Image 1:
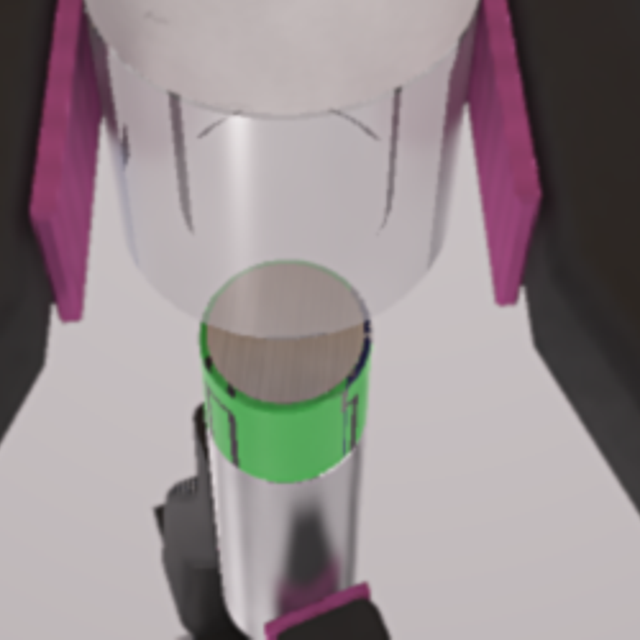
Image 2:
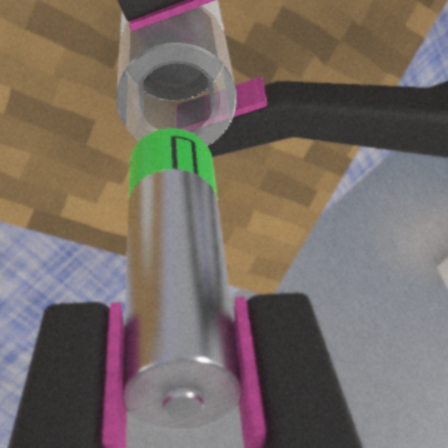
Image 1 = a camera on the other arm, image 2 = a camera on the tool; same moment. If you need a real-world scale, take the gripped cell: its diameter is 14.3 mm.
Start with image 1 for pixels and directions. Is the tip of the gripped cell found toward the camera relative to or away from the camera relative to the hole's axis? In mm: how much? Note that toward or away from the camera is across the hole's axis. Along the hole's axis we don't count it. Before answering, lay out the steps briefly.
Image 1: leading end at (285,330), hole at (286,194)
Image 2: leading end at (171,164), hole at (177,102)
Let g be the gap along the axis, d the offset away from image 1's camera, and s the offset to the right in image 1
s ≈ -0.2 mm
In image 1 it looks 11.0 mm out along the axis: 0.6 g - 0.8 d = 11.0
In image 2 it looks -1.8 mm across the axis (right is positive): -0.95 d + 0.31 s = -1.8
Solving: g = 20.8 mm, d = 1.8 mm
Answer: Away, 1.8 mm
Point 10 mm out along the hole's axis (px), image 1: (287,274)
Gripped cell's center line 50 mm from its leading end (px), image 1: (290,580)
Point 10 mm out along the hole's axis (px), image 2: (178,129)
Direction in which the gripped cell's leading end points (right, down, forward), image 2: [-0.08, -0.71, 0.70]
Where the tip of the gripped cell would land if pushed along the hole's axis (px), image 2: (168,104)
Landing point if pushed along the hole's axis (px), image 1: (283,174)
